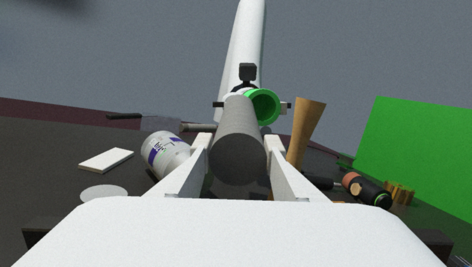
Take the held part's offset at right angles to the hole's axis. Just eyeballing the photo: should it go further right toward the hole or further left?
It should go further right.
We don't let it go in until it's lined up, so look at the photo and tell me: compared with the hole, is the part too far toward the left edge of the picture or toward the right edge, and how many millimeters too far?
Toward the left edge, 29 mm
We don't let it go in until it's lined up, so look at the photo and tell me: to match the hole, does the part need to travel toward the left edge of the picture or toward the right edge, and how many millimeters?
Toward the right edge, 29 mm
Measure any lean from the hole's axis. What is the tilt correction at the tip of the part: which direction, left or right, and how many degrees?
Left, 6°
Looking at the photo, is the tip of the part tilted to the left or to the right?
To the right.
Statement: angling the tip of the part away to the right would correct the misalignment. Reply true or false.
false
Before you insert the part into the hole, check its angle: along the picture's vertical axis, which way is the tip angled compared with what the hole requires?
Up
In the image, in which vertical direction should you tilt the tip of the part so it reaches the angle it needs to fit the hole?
Down
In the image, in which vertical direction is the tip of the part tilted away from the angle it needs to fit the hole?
Up
